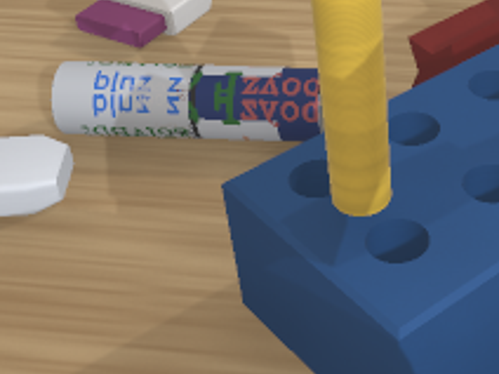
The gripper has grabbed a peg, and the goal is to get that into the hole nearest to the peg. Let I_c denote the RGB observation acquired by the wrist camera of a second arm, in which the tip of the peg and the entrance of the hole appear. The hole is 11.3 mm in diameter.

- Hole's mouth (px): (397, 240)
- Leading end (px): (361, 195)
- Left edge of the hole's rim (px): (364, 242)
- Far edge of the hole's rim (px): (395, 218)
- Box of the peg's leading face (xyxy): [331, 174, 391, 216]
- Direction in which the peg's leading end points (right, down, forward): [-0.01, 0.76, 0.65]
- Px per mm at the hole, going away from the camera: 4.0
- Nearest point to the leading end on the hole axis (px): (396, 214)
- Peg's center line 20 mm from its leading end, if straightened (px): (354, 101)
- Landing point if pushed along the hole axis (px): (363, 221)
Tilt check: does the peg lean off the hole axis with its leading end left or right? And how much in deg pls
0°
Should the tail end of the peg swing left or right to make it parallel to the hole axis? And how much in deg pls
0°
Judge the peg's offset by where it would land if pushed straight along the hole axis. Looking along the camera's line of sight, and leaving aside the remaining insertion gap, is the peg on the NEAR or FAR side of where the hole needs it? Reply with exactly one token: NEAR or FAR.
FAR
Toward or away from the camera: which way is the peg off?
Away from the camera
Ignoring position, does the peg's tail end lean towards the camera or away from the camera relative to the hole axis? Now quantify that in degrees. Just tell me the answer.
3° towards
